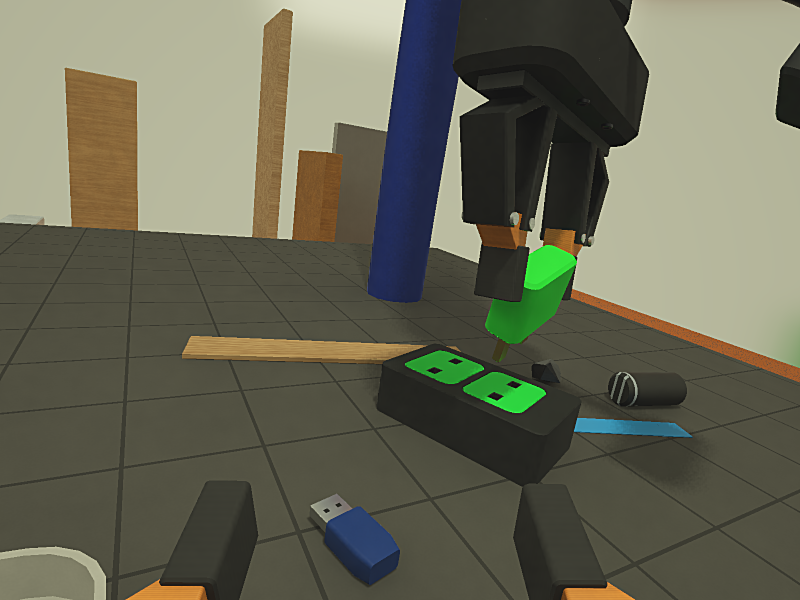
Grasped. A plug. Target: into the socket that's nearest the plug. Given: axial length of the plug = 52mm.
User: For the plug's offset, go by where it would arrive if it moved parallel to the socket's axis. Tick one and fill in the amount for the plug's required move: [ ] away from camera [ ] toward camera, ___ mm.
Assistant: Toward camera, 4 mm
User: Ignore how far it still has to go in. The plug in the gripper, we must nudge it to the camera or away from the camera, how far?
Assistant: To the camera, 4 mm.
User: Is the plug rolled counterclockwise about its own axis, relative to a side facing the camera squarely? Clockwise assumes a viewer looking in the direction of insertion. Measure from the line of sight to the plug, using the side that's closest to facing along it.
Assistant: No
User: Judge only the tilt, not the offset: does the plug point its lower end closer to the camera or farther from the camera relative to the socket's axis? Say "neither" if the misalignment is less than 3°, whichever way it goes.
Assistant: Farther
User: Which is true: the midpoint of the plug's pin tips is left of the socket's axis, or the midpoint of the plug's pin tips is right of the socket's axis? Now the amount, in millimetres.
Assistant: 2 mm left
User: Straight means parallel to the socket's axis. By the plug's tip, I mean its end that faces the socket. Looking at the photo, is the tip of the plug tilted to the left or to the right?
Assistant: To the left.
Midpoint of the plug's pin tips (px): (509, 349)
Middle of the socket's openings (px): (505, 390)
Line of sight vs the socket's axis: 66.8°
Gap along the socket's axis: 21 mm
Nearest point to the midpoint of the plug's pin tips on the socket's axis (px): (513, 352)
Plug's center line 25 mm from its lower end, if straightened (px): (519, 302)
